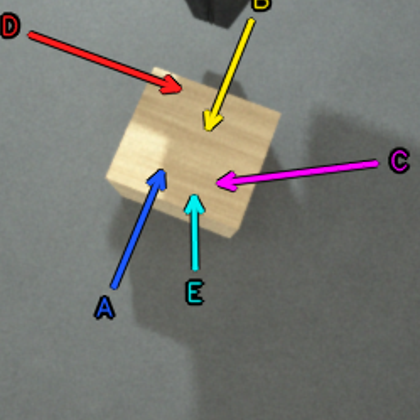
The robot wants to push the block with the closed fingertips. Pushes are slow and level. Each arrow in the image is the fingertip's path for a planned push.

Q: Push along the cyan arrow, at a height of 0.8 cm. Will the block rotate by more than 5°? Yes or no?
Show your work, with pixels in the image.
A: The push goes from (195, 268) to (194, 197).
In the image, it goes mostly up.
The center of mass is at (194, 157). Projected to the push's height, it's at (194, 163).
The push's line passes through the center of mass.
Pushing up, through the center of mass, slides it with almost no turn.
Answer: No
